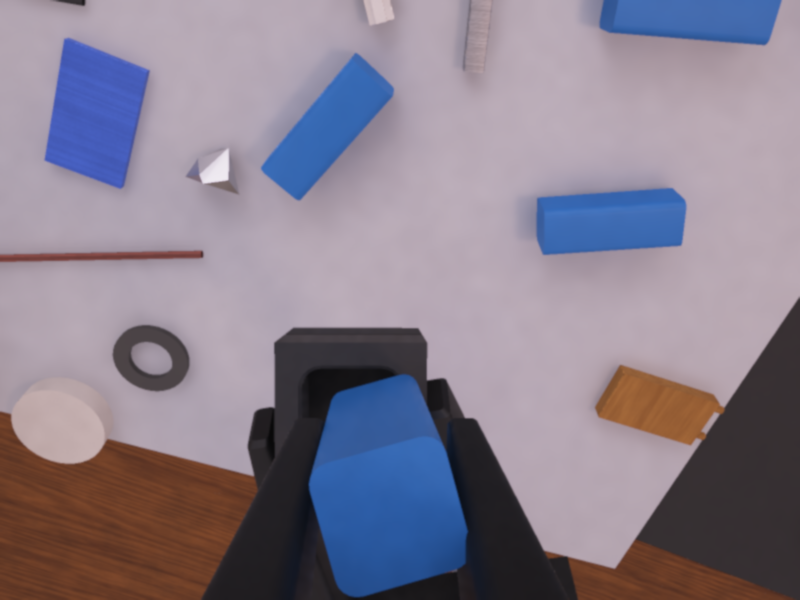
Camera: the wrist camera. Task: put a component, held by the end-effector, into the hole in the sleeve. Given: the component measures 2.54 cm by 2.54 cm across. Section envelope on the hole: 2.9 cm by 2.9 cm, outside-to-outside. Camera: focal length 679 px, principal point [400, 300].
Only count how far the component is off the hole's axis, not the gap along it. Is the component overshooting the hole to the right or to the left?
right
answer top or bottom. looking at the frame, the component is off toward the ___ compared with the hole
bottom
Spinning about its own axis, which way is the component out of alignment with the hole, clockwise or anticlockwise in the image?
It's out anticlockwise.
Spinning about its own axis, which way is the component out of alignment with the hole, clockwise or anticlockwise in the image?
It's out anticlockwise.
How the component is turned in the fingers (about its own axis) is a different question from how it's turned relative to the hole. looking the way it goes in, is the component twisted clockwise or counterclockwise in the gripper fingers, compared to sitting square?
counterclockwise
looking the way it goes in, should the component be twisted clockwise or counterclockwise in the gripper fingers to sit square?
clockwise
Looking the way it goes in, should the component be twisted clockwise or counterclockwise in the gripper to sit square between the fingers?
It should be twisted clockwise in the gripper.
